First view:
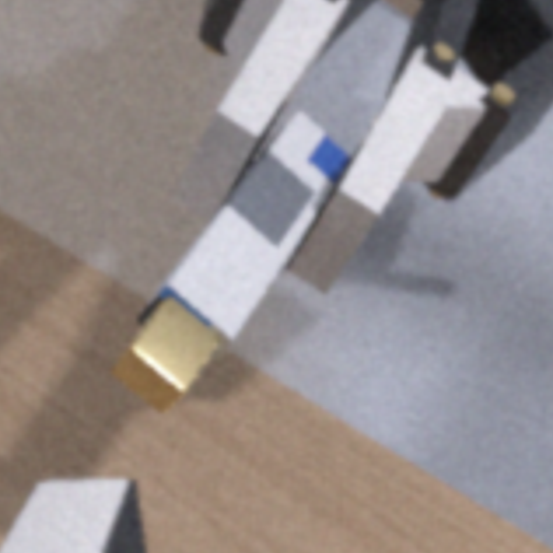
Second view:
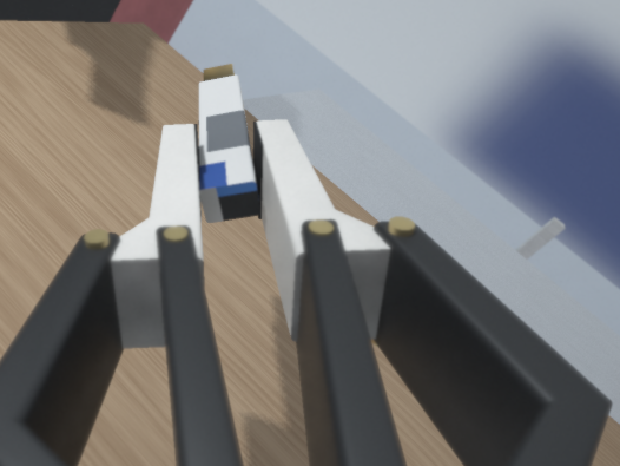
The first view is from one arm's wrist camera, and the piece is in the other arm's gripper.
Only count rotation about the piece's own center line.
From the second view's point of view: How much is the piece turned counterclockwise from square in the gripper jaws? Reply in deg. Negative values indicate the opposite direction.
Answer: 10.0
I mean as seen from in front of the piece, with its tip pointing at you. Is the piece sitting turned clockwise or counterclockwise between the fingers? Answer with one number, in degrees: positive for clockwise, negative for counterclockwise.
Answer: 10.0
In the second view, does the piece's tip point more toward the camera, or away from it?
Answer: Away
